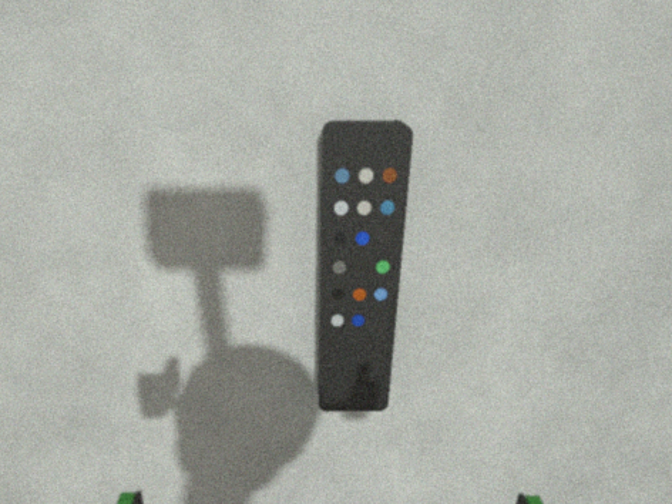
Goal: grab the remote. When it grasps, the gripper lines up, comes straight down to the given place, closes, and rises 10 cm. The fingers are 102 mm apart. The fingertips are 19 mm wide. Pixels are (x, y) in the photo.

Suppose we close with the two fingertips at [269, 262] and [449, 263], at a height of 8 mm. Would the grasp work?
Yes
